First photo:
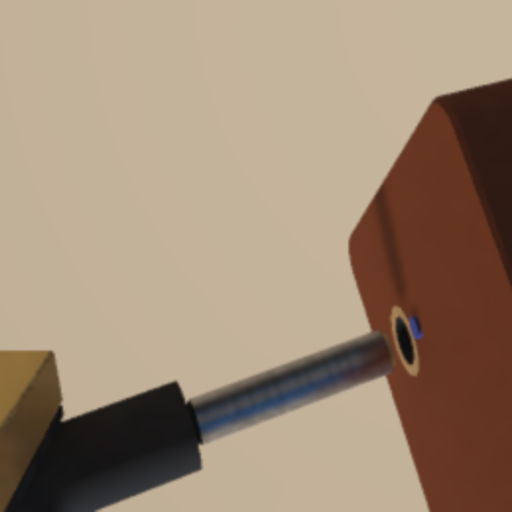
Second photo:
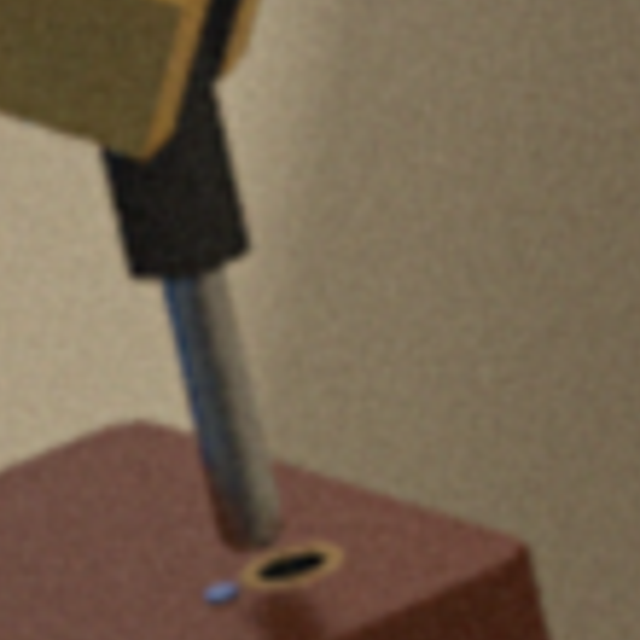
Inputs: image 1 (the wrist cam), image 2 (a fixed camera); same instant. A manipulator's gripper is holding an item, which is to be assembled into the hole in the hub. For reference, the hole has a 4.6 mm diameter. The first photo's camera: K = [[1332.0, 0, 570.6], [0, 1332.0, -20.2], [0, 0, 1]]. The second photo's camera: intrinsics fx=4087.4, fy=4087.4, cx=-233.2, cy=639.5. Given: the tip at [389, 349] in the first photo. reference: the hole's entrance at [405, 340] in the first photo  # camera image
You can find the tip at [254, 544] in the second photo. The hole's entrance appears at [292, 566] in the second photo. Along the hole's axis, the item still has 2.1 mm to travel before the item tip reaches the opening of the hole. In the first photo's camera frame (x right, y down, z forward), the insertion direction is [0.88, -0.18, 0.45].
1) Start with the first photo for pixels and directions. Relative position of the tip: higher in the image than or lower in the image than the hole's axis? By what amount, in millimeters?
0 mm

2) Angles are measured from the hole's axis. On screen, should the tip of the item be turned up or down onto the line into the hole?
down

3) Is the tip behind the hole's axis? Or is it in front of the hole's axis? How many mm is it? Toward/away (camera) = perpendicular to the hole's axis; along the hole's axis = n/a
2 mm in front
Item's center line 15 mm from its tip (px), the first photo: [224, 411]
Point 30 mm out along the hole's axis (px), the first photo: [60, 453]
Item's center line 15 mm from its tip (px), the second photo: [200, 309]
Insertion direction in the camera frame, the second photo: [0.27, 0.91, 0.33]
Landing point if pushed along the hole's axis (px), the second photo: [261, 575]
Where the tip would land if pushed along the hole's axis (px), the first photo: [411, 342]
